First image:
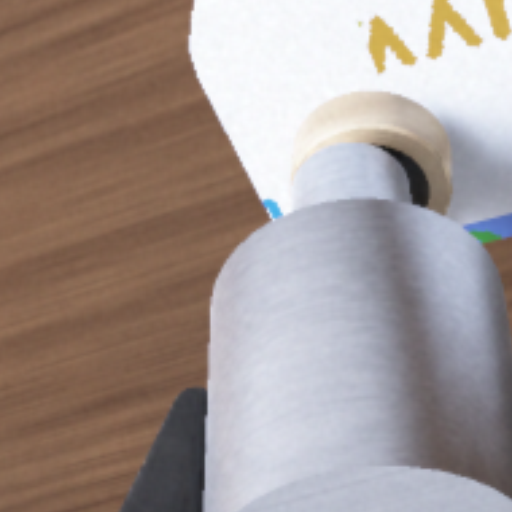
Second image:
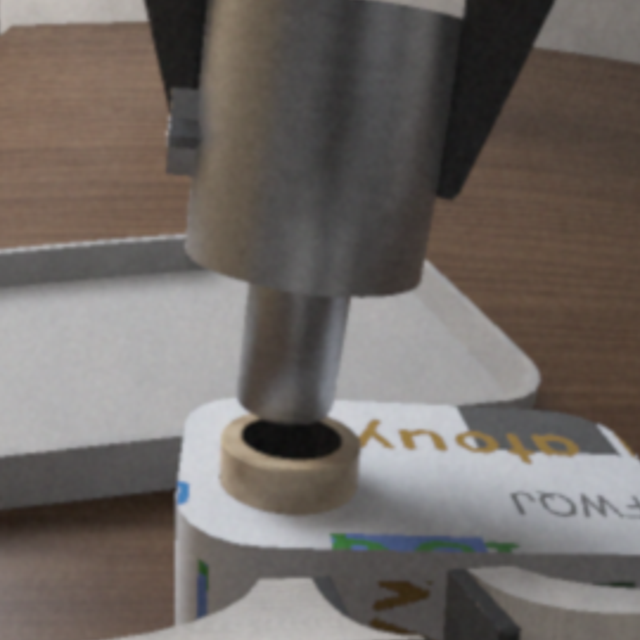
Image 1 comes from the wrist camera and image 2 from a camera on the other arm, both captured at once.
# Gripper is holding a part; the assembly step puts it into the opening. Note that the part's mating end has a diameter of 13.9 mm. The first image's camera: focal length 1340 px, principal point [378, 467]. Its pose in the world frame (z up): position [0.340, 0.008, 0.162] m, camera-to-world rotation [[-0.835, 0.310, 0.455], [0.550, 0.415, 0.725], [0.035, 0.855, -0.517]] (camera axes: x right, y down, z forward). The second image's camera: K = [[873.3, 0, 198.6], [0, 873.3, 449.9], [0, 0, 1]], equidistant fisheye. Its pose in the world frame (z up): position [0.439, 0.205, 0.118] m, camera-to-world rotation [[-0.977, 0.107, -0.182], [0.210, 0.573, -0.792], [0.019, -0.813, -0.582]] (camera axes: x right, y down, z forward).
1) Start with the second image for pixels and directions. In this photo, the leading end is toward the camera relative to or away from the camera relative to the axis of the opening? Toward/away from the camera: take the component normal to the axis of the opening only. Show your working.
The second image: leading end at [283, 403], opening at [291, 436]
The first image: leading end at [350, 188], opening at [370, 192]
Let g be the gap along the axis, d the offset away from the second image's camera, and s the offset to the right in the second image
s ≈ -1.4 mm
In the second image it looks 4.6 mm out along the axis: 0.9 g + 0.43 d = 4.6
In the first image it looks -0.5 mm out along the axis: 0.63 g - 0.75 d - 0.21 s = -0.5
Solving: g = 3.3 mm, d = 3.8 mm
=> away
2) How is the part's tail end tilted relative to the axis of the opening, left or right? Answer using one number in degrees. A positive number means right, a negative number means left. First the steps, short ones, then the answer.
Leading end at [283, 403]
50 mm back along its center line: [331, 41]
If it were straight, that would be at [305, 38]
The difference has a component of 26.9 px right
At about 8.05 px/mm, that's 26.9 / 8.05 = 3.3 mm
Its tail end leans asin(3.3 / 50) = 4° that way, so its leading end points left
=> 4
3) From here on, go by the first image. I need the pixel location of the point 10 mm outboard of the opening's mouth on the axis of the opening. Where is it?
[369, 248]
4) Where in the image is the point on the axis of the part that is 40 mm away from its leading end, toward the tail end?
[366, 447]
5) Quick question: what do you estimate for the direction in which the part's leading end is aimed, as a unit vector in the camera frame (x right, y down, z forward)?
[-0.05, -0.77, 0.64]
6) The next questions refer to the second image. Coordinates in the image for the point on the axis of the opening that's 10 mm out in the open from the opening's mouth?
[296, 369]
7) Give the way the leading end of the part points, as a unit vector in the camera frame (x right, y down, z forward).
[-0.09, 0.88, 0.47]
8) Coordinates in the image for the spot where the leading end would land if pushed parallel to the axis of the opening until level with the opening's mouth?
[282, 424]
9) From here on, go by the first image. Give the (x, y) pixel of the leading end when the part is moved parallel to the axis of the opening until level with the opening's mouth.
[350, 170]
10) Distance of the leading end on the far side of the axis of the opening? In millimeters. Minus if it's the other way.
-3.2
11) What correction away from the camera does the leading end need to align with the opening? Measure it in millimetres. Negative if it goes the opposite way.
3.2
